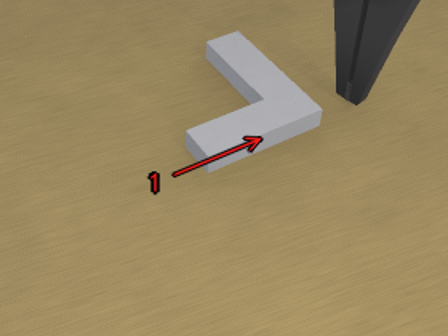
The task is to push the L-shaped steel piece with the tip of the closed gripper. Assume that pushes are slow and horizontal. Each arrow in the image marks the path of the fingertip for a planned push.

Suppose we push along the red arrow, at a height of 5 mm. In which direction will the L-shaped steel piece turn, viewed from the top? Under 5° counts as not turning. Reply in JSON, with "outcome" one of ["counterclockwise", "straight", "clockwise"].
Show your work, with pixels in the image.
The push goes from (174, 174) to (259, 139).
In the image, it goes mostly right.
The center of mass is at (252, 101).
The push's line passes below the center of mass.
Pushing right, below the center of mass, turns it counterclockwise.
Answer: {"outcome": "counterclockwise"}
